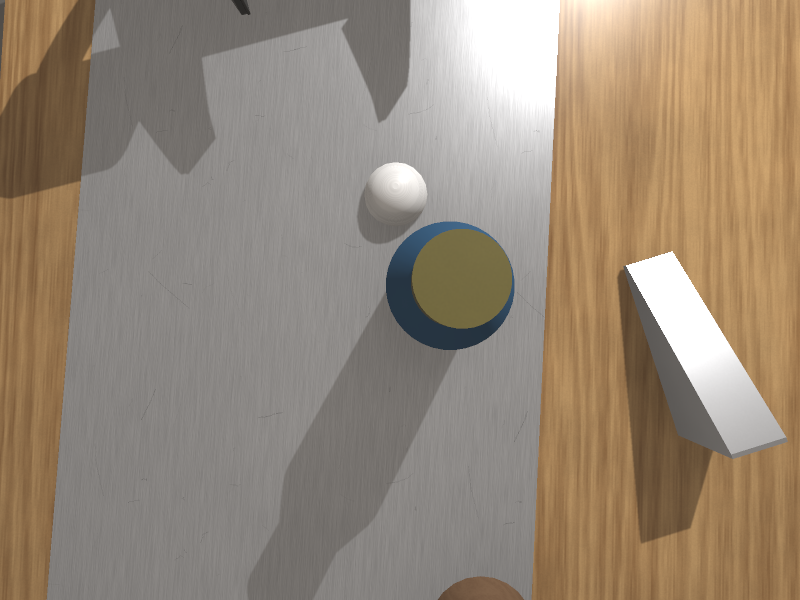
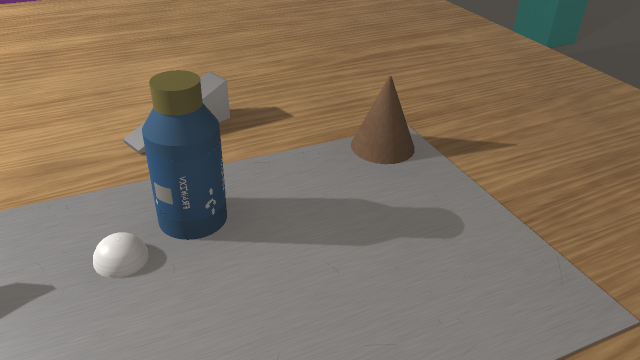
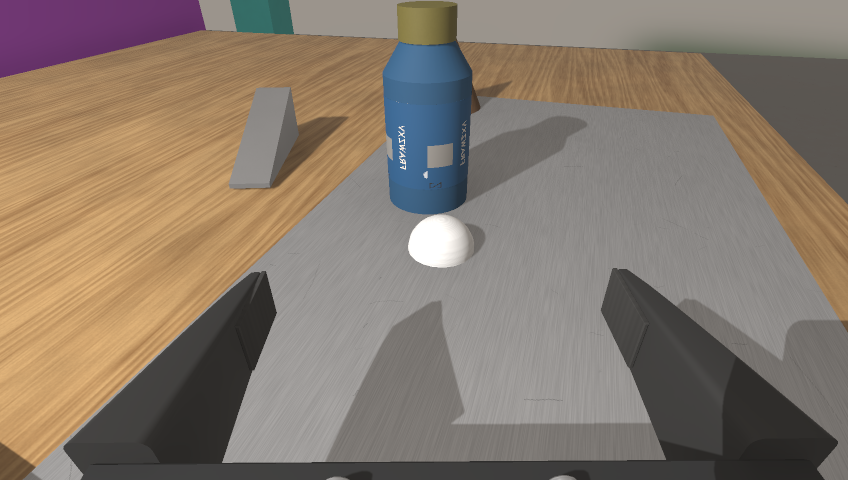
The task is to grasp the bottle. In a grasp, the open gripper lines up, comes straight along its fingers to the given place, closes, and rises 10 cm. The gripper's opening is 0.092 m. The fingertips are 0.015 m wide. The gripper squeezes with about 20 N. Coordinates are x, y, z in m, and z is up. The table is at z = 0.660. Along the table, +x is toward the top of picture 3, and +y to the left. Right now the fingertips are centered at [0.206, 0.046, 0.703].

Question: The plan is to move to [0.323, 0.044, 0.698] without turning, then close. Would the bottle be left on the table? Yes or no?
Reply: Yes

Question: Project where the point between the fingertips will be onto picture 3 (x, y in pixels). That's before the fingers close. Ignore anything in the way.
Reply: [436, 146]
